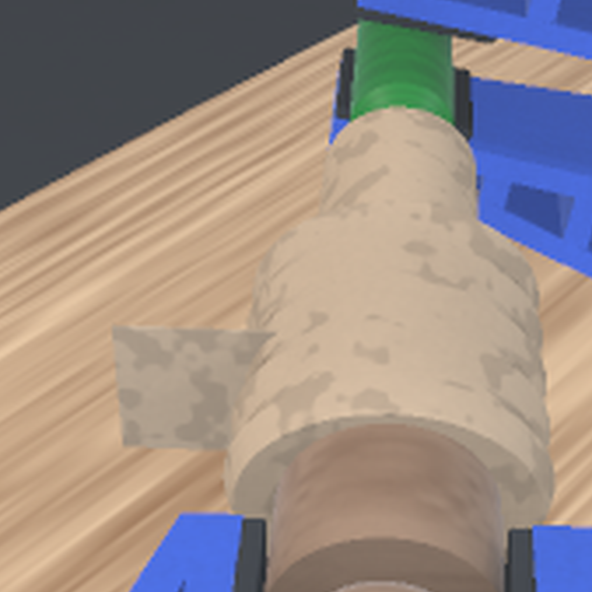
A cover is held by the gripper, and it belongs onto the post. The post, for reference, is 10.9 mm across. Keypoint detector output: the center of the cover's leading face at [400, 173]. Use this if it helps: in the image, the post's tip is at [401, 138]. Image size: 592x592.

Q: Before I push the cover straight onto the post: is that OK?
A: Yes. It's lined up and straight, so guide it straight on.

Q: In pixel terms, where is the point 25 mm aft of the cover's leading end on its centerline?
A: [394, 321]

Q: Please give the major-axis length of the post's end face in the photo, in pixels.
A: 67

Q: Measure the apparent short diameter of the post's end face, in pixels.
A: 58

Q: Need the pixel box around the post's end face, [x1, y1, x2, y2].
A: [367, 109, 434, 167]

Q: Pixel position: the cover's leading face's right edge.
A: [476, 176]

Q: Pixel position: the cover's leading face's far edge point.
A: [397, 237]

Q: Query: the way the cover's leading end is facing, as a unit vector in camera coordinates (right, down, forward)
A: [0.04, -0.59, 0.80]

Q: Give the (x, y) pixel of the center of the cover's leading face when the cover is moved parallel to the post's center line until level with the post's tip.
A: [401, 138]
